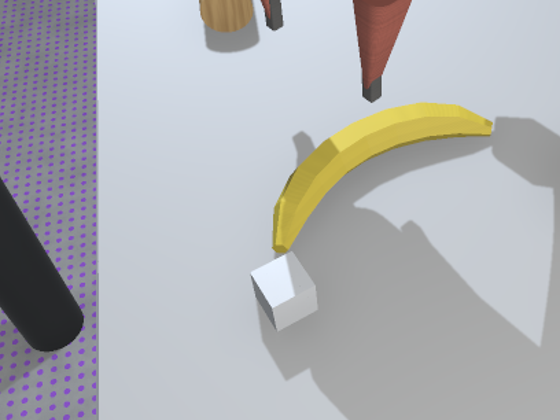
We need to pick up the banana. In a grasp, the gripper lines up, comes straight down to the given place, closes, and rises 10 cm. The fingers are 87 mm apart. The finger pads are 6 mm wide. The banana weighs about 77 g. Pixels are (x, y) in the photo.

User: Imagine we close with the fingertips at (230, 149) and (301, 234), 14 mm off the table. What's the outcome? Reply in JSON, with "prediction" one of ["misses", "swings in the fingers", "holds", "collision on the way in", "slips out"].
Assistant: {"prediction": "slips out"}
